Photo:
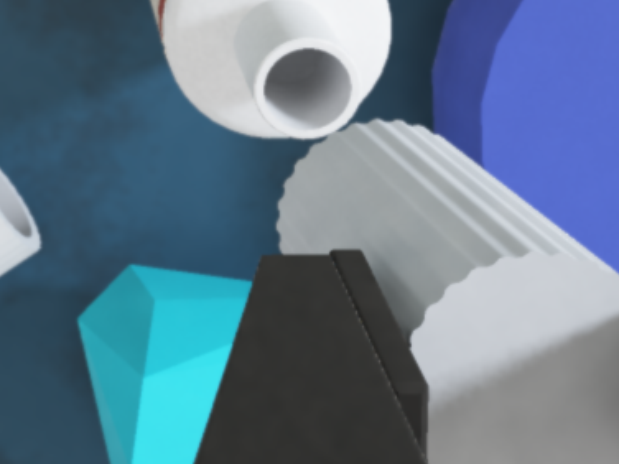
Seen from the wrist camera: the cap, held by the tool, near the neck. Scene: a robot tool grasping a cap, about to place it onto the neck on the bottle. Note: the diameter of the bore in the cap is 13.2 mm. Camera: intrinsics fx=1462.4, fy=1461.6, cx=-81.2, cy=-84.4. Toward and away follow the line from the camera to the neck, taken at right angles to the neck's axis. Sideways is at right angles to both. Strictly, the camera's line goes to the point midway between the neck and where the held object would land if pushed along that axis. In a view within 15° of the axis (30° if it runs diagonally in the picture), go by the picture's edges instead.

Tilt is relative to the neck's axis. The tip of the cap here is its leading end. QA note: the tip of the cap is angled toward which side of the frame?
Left
